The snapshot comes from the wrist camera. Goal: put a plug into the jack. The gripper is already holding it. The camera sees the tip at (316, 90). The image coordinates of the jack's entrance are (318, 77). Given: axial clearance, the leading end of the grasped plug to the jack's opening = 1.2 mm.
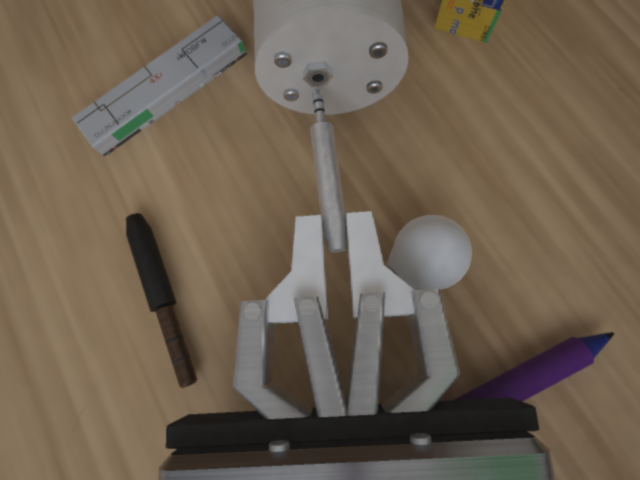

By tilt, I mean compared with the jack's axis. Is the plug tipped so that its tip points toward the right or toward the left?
Its tip points toward the left.
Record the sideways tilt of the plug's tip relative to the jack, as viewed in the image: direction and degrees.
Left, 3.4°
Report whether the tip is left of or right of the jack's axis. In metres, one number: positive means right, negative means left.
-0.0007
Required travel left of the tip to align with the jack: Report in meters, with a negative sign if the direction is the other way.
-0.0007
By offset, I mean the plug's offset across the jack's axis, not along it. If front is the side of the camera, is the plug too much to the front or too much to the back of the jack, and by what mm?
Too much to the back, 4.9 mm.
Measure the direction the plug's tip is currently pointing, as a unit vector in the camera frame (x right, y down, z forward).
[-0.12, -0.96, 0.24]
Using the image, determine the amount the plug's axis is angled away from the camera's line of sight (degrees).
55.2
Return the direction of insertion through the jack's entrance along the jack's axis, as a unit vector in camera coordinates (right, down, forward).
[-0.06, -0.97, 0.25]
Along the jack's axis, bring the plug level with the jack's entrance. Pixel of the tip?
(316, 87)
